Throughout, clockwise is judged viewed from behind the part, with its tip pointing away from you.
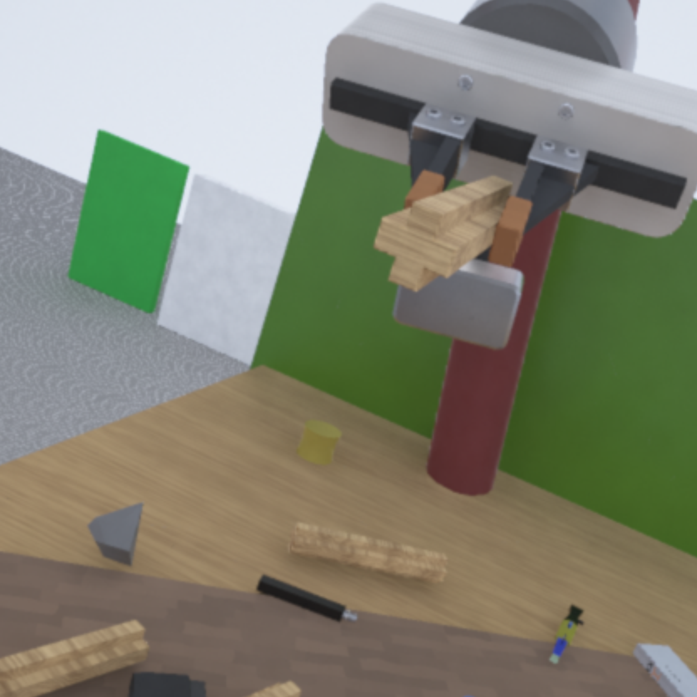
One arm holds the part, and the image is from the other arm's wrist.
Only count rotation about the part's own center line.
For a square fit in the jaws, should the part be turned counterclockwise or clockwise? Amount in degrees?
5° clockwise
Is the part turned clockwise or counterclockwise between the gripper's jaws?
Counterclockwise
